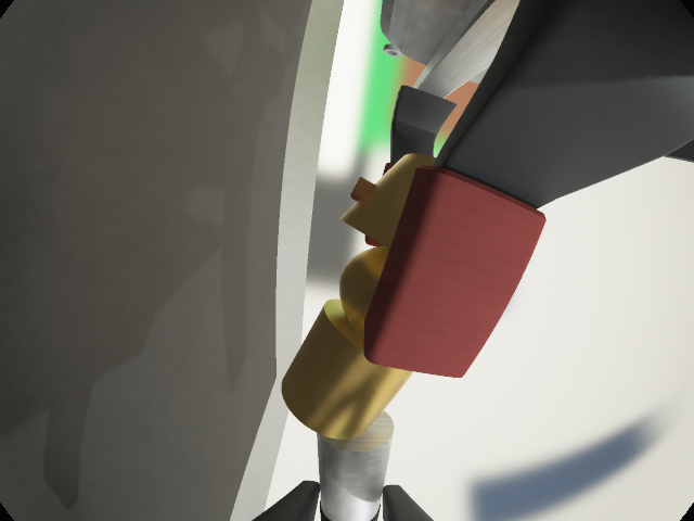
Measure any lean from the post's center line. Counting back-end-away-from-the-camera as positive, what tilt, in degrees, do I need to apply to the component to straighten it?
4 degrees
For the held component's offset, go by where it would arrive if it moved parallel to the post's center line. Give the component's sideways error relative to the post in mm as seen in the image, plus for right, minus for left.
-7.4 mm
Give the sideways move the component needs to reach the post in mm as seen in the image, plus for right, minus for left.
+7.4 mm
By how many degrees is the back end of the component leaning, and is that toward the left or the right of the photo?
27°, toward the right.
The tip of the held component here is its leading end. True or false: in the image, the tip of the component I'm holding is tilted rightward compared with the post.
False
